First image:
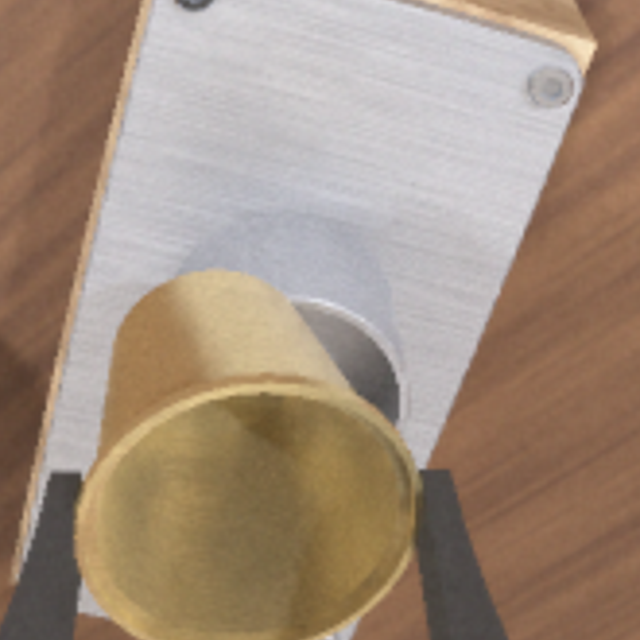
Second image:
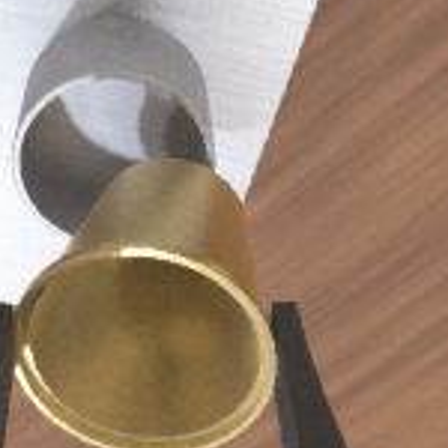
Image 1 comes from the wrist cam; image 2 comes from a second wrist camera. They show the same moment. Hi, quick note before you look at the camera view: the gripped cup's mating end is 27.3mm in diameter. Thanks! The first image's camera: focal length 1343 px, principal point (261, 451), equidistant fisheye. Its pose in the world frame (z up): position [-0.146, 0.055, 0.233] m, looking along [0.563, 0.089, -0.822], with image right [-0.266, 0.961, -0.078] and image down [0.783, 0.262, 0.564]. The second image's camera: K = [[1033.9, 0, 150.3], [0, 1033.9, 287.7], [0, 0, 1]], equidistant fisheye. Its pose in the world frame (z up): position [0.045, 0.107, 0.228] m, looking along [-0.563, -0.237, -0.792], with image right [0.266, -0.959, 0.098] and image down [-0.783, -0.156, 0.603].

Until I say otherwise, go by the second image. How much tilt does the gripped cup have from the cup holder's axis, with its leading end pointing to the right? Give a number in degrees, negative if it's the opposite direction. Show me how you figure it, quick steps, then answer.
Leading end at (172, 224)
30 mm back along its center line: (149, 326)
If it were straight, that would be at (177, 326)
The difference has a component of 28.1 px to the left
At about 6.37 px/mm, that's 28.1 / 6.37 = 4.4 mm
Its rear end leans asin(4.4 / 30) = 8° that way, so its leading end points to the right
So: 8
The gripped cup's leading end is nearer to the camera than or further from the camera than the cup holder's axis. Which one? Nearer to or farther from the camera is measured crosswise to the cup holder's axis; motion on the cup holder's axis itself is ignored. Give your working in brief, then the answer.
The second image: leading end at (172, 224), cup holder at (113, 165)
The first image: leading end at (209, 357), cup holder at (284, 407)
Let g be the gap along the axis, d the offset away from the second image's camera, and s the offset to the right in the second image
s ≈ 10.4 mm
In the second image it looks 10.1 mm out along the axis: 0.49 g + 0.87 d - 0.05 s = 10.1
In the first image it looks -7.4 mm out along the axis: 0.56 g - 0.83 d - 0.04 s = -7.4
Solving: g = 3.1 mm, d = 10.5 mm
So: further
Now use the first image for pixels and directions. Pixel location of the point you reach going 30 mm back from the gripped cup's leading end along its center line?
(241, 487)
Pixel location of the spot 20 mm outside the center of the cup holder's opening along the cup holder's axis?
(287, 491)
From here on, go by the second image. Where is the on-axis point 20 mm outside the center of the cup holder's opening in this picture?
(110, 226)
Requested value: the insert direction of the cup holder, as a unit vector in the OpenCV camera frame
[-0.01, -0.59, 0.81]
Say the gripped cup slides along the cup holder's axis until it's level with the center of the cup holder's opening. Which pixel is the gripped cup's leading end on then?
(171, 215)
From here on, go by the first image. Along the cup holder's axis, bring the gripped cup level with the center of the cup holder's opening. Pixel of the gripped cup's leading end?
(210, 345)
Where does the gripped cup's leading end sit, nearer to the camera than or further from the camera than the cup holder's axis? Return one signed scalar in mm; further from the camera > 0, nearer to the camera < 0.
-10.5
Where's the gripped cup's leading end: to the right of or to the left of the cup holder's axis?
left
